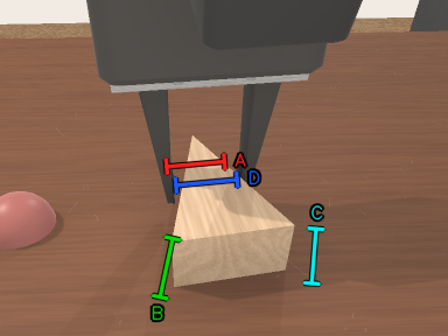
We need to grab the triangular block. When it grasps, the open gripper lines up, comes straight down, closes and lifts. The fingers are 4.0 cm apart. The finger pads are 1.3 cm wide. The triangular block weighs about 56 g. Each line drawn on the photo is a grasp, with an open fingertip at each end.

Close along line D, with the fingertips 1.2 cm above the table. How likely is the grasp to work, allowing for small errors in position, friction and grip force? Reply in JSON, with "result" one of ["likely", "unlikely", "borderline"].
{"result": "likely"}
